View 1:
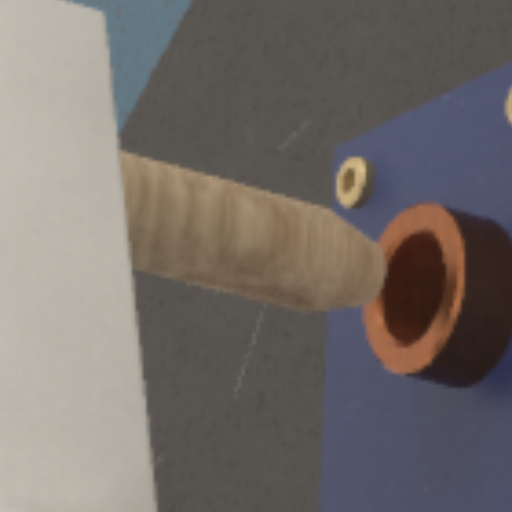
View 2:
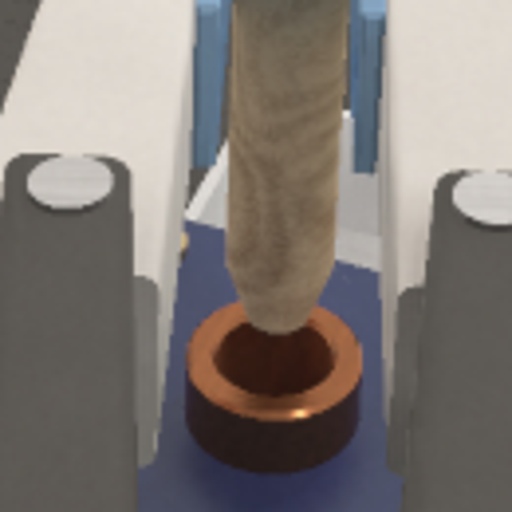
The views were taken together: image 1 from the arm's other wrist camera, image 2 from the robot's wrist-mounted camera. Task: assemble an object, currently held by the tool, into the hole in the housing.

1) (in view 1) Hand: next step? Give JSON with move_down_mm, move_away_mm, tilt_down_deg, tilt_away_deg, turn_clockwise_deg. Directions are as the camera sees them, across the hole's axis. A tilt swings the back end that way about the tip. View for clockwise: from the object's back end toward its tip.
{"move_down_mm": 0.0, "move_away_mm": 0.1, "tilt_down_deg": 0, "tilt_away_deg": 0, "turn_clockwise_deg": 0}
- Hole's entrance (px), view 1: (409, 285)
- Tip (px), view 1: (368, 274)
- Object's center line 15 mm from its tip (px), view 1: (219, 234)
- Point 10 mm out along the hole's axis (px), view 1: (311, 259)
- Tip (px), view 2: (277, 311)
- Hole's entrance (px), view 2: (274, 351)
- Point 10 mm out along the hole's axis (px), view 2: (278, 256)
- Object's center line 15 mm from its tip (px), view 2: (284, 163)
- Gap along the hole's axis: 0.43 cm
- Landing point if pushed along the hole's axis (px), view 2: (275, 352)
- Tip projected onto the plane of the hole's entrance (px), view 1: (409, 285)
